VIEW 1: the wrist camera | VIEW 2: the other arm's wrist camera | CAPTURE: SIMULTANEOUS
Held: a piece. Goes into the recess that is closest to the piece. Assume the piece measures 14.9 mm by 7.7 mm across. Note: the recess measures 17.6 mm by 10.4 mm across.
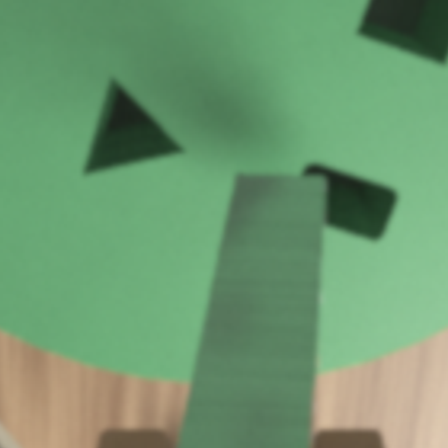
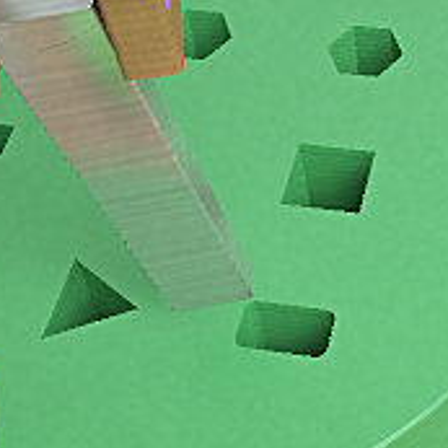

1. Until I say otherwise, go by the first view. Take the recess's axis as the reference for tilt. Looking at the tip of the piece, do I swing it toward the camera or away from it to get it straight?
Away
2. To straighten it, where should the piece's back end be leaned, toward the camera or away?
It should be leaned toward the camera.
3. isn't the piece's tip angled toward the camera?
yes
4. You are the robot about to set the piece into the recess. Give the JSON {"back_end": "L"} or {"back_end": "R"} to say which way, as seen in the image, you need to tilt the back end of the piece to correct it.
{"back_end": "R"}
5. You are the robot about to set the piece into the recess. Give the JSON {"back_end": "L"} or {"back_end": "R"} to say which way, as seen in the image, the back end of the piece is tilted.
{"back_end": "L"}
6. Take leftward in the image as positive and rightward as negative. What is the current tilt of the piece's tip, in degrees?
-7°
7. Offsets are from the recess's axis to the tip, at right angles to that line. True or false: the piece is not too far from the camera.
True
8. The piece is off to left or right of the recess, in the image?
Left
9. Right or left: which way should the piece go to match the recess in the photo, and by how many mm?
Right, 10 mm
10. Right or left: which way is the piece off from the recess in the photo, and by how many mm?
Left, 10 mm
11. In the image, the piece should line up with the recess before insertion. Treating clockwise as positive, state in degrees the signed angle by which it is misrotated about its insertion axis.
-18°
